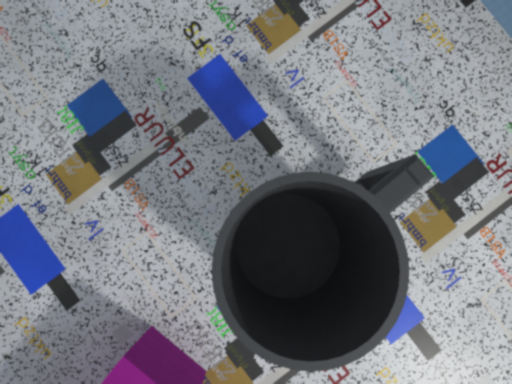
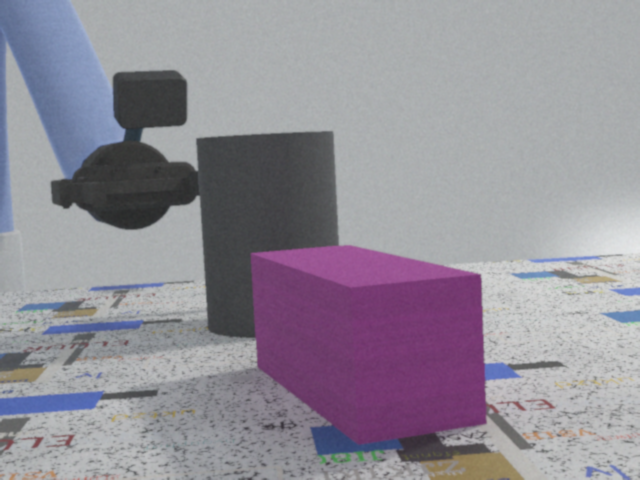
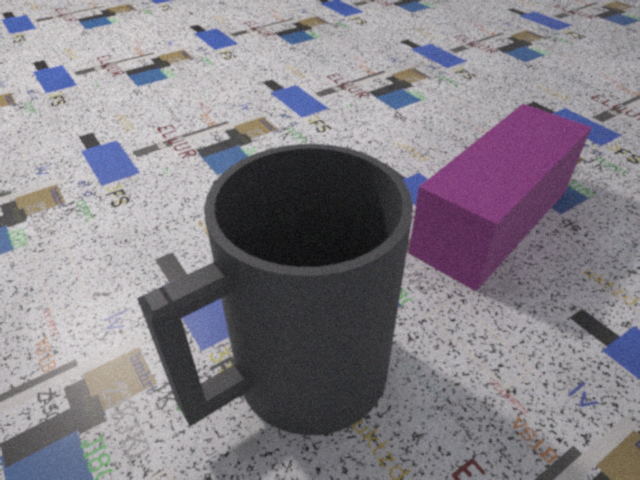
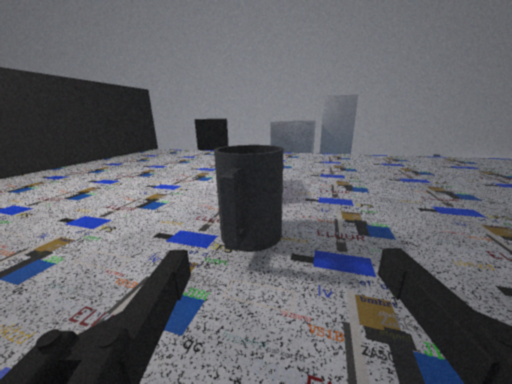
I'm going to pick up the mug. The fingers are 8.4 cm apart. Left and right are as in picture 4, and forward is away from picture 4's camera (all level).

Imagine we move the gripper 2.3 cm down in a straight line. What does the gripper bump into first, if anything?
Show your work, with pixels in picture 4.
Path of the gripper's tip: [283, 262] to [282, 303]
Height above the table: 7.1 cm to 4.7 cm
Nothing is in the way.
Answer: Nothing
